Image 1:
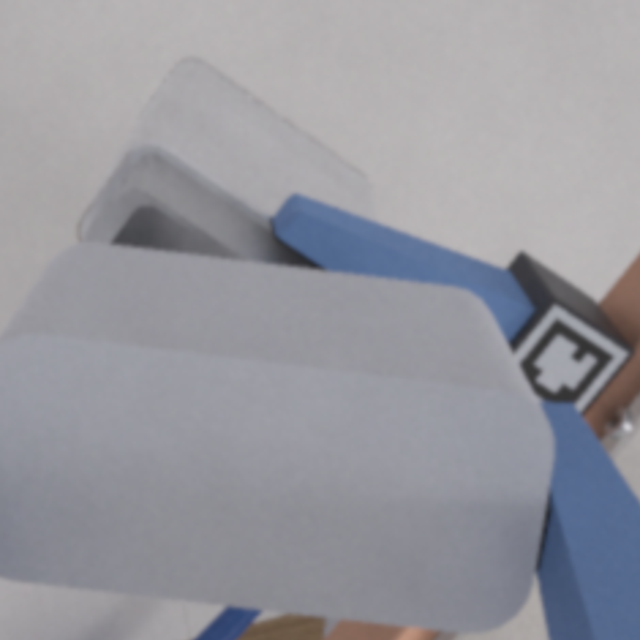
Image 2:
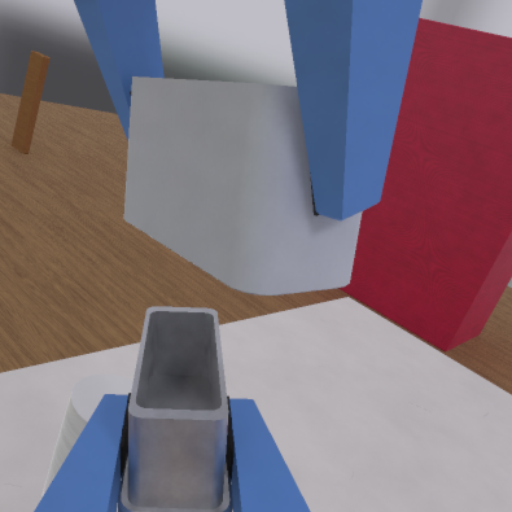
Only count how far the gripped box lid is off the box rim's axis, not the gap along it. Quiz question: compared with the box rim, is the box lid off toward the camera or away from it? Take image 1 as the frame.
Toward it
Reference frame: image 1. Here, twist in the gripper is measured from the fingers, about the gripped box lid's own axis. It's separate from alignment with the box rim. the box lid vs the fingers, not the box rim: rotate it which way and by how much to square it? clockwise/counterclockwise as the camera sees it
counterclockwise, 4°
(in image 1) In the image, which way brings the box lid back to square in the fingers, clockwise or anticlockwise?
anticlockwise
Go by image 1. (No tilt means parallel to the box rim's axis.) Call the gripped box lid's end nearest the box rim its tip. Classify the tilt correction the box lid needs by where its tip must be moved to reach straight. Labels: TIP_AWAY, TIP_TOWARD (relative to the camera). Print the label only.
TIP_TOWARD
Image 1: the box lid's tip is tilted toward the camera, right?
no
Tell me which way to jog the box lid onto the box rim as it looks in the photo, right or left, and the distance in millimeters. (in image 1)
Left, 4.1 millimeters
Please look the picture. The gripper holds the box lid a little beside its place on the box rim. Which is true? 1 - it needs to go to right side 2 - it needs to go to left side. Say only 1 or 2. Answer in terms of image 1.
2
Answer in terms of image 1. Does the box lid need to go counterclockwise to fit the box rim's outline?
No
